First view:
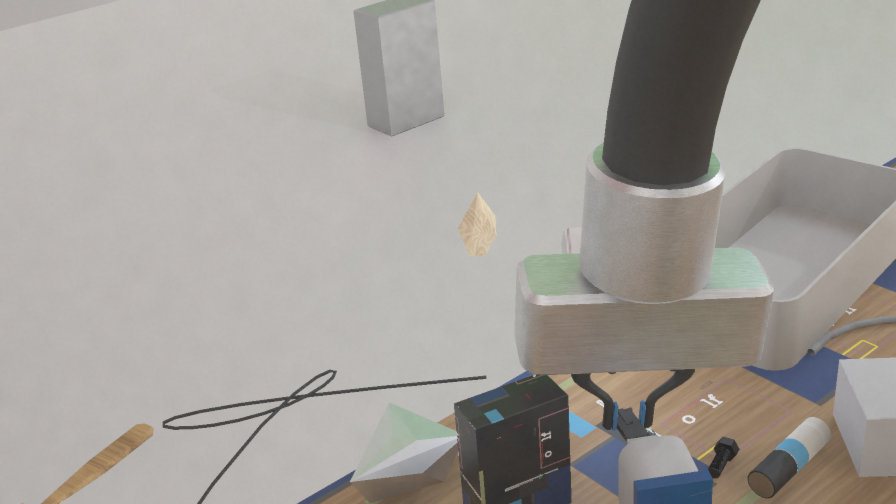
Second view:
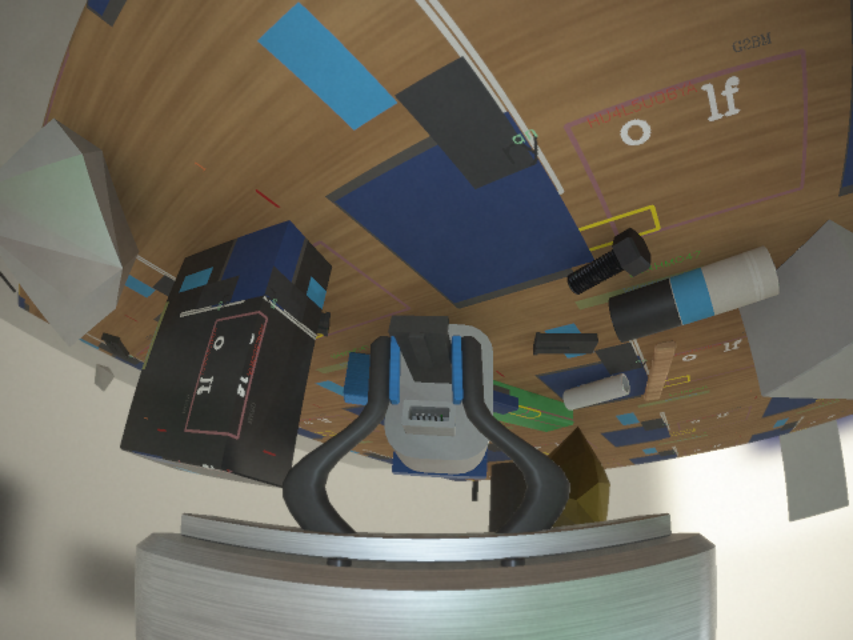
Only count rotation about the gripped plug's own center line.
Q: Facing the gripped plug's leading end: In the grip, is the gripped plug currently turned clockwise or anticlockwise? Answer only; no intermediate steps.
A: Anticlockwise

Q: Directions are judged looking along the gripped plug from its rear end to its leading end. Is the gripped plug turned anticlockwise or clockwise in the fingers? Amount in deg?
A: 8 degrees clockwise

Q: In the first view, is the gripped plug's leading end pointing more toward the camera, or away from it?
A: Toward
